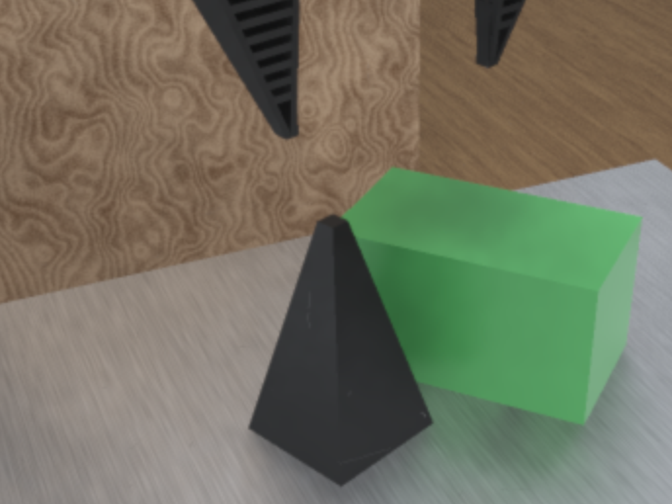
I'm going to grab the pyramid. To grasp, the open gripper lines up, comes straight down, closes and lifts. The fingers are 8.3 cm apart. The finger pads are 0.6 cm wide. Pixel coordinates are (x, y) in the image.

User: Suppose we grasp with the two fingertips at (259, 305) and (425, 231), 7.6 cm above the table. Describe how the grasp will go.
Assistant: It's held firmly, and lifts cleanly.
